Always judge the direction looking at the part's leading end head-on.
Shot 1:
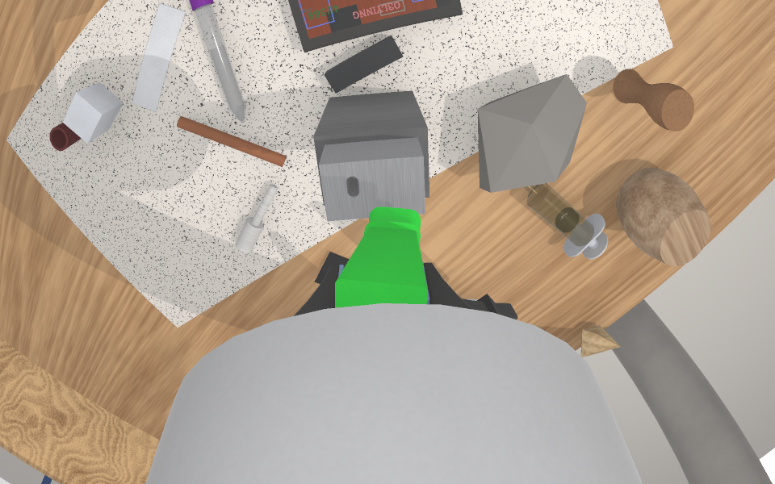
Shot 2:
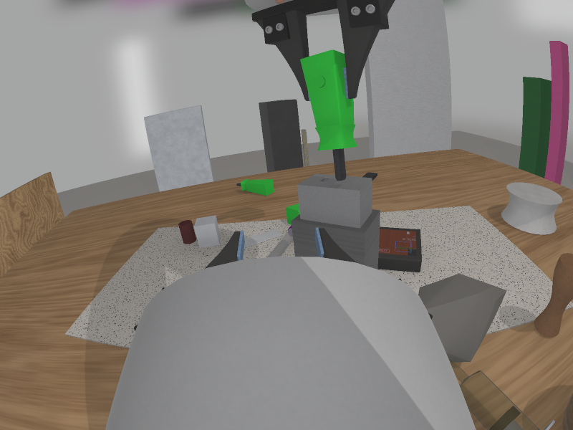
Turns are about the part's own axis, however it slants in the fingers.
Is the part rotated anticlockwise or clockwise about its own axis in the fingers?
anticlockwise
